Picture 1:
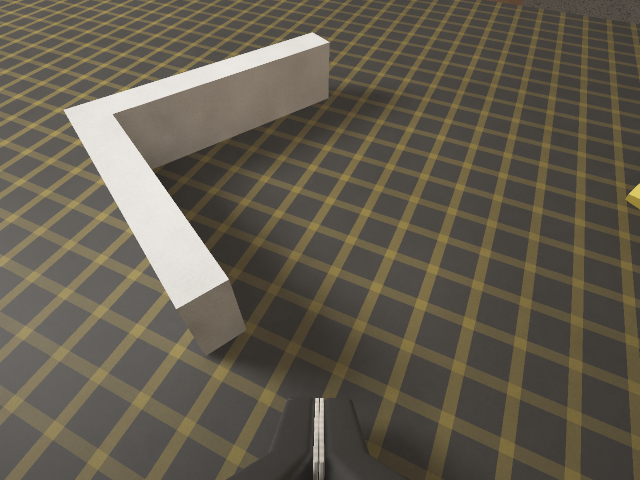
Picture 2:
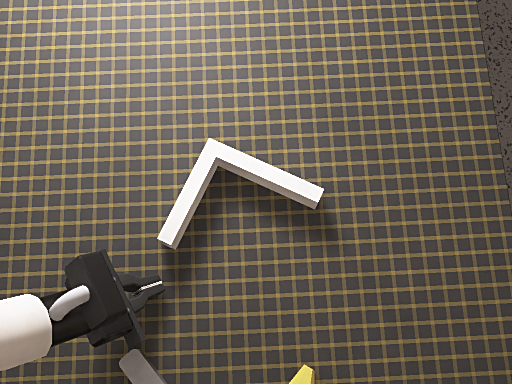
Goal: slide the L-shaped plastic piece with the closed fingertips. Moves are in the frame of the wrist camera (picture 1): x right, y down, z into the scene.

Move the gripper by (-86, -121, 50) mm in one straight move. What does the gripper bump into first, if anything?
The L-shaped plastic piece

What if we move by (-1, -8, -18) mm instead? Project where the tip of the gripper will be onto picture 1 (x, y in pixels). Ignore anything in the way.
(315, 430)

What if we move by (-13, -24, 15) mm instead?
(281, 332)
